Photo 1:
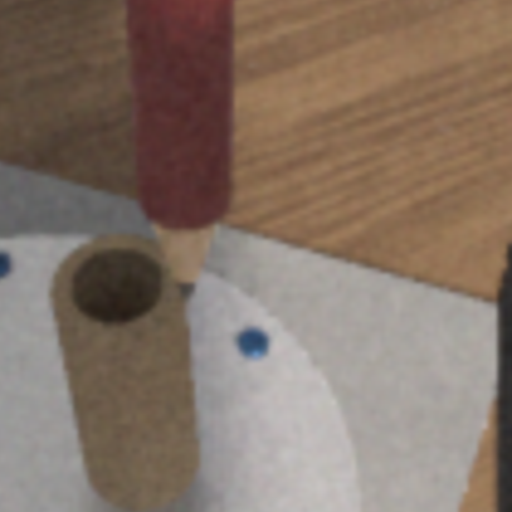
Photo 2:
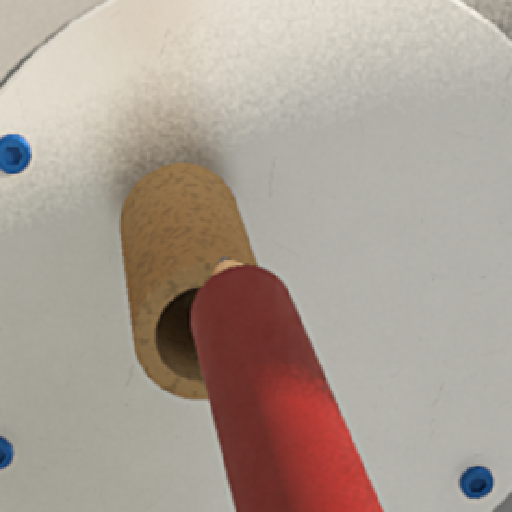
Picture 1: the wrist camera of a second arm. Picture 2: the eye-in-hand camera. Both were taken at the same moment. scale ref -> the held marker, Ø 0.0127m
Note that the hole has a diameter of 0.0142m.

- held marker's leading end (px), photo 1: (187, 297)
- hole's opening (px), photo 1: (117, 285)
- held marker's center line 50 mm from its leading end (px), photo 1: (181, 53)
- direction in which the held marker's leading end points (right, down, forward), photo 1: [-0.05, 0.68, 0.74]
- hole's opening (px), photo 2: (204, 334)
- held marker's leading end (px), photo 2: (224, 261)
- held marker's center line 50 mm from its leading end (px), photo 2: (268, 394)
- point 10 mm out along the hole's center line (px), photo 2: (210, 361)
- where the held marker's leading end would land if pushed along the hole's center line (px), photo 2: (221, 252)
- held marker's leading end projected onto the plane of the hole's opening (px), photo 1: (188, 312)
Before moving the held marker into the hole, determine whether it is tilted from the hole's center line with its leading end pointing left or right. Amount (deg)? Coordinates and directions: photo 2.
left, 1°
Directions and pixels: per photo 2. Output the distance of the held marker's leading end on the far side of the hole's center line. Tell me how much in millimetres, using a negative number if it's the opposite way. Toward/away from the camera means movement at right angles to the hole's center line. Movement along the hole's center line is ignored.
-10.8
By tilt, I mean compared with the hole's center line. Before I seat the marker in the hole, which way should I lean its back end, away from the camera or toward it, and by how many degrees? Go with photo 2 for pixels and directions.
Away from the camera, by 2 degrees.
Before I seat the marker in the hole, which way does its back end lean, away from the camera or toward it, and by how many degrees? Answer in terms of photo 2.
Toward the camera, by 2 degrees.
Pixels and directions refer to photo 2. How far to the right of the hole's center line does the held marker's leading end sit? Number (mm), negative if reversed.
5.1
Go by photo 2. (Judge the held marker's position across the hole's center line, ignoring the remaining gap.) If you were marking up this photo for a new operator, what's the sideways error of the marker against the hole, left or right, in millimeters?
Right, 5.1 mm
